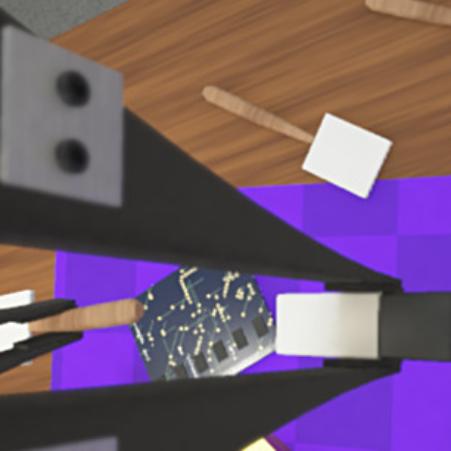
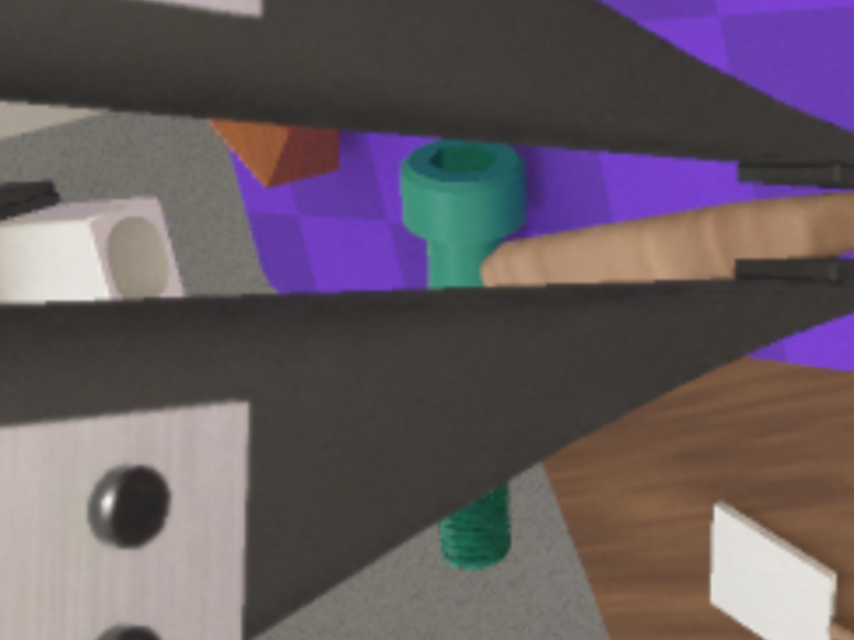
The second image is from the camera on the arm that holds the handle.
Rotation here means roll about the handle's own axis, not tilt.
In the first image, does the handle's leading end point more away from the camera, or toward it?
Toward

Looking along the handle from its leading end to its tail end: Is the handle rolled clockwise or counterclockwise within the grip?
Clockwise

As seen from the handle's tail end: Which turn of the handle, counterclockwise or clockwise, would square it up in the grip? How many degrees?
20° clockwise

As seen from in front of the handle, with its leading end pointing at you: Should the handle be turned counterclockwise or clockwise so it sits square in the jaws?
Counterclockwise
